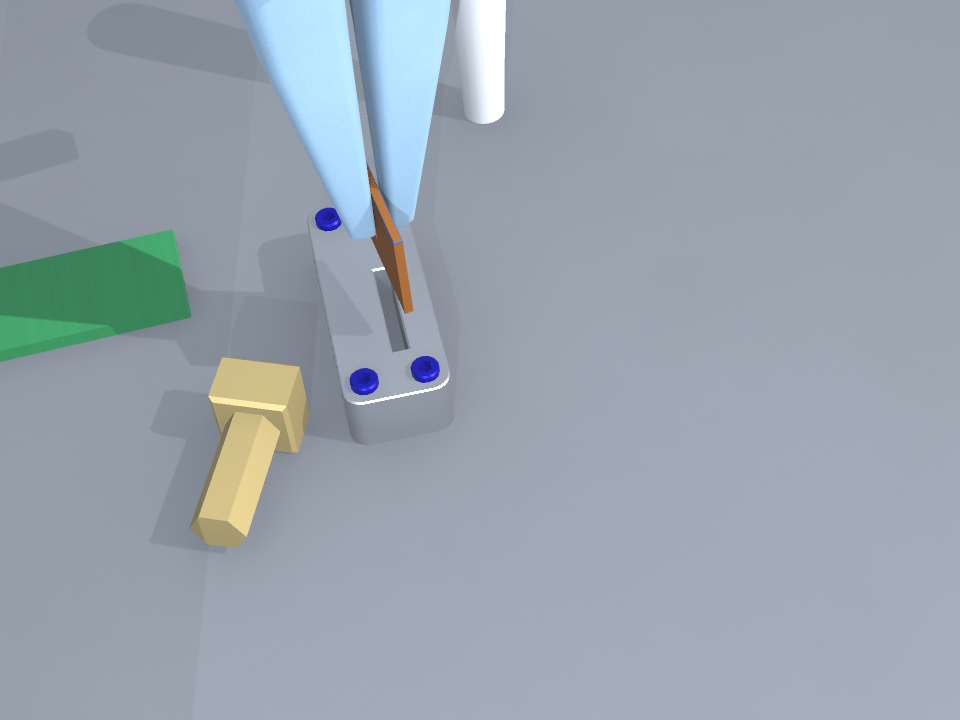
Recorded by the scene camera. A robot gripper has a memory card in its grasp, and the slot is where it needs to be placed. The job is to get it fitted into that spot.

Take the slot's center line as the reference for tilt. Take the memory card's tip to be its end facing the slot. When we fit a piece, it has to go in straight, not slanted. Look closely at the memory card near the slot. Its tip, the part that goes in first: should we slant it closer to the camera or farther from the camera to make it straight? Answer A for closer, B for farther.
A

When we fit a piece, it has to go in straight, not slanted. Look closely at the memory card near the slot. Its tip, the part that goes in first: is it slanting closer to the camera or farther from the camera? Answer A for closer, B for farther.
B

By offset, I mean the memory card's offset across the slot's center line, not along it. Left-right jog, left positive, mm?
1 mm

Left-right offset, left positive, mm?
-1 mm

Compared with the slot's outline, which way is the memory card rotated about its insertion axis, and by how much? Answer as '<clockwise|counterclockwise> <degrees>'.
counterclockwise 10

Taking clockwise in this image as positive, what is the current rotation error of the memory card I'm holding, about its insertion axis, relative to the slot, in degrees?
-10°
